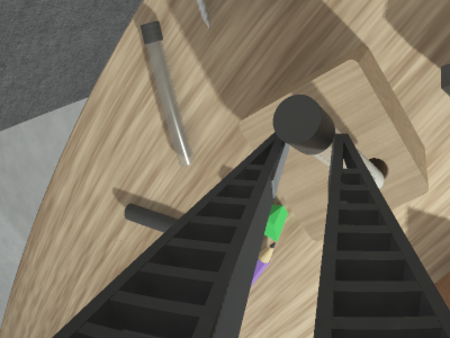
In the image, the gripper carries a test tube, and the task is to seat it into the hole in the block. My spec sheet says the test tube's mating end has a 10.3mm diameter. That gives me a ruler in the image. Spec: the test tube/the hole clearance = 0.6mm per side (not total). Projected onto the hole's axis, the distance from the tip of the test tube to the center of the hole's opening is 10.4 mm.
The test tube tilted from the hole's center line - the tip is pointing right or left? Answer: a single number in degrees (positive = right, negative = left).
+13

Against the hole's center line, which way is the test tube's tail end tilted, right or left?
Left

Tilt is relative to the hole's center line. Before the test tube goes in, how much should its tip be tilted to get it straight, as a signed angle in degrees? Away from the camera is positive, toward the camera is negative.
-32°

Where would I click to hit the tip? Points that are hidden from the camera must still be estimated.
(372, 180)

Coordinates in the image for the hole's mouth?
(374, 170)

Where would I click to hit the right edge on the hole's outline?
(387, 172)

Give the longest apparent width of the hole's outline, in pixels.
25 px

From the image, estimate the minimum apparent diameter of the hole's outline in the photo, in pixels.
23 px

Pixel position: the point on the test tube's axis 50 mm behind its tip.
(341, 155)

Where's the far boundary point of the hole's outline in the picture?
(372, 181)

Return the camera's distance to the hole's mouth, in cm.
19.8 cm

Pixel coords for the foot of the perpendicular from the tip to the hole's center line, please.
(372, 179)
